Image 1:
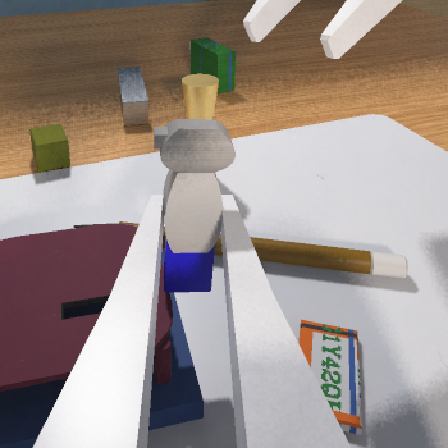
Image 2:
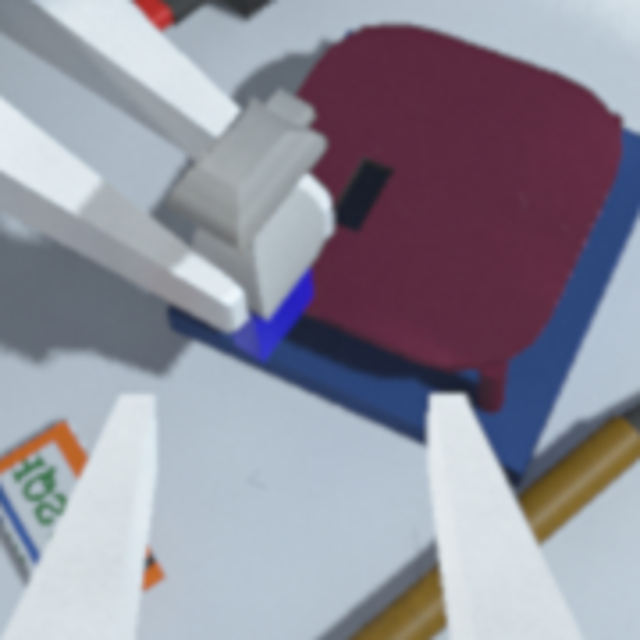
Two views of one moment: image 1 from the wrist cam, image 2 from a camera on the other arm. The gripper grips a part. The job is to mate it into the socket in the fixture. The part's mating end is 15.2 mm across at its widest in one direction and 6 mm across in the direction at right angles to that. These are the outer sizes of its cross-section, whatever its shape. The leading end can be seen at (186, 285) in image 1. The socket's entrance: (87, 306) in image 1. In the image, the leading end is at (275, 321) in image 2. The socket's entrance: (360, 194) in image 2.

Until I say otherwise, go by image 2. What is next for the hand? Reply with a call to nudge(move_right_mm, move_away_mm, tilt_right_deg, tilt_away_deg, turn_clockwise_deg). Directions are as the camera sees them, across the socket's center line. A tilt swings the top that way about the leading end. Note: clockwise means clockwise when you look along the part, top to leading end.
nudge(17.7, 26.7, 1, 4, -8)
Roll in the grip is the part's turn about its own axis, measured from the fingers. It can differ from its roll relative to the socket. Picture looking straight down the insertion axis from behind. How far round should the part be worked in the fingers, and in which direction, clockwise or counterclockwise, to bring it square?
5° clockwise
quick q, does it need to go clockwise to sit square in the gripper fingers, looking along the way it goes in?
yes
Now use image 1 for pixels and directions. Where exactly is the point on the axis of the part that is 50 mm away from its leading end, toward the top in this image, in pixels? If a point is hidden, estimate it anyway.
(195, 148)
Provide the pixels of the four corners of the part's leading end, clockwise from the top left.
(164, 280), (207, 279), (209, 291), (165, 292)
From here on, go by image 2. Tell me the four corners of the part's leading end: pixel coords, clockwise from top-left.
(286, 282), (312, 298), (264, 361), (238, 345)
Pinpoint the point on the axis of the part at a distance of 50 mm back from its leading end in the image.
(248, 177)
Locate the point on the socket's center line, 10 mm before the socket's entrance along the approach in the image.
(359, 163)
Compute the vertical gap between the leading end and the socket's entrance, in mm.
2 mm
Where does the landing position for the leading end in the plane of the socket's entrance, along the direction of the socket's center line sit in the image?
(276, 328)
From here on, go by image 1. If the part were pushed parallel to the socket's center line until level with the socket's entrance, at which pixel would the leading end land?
(186, 291)
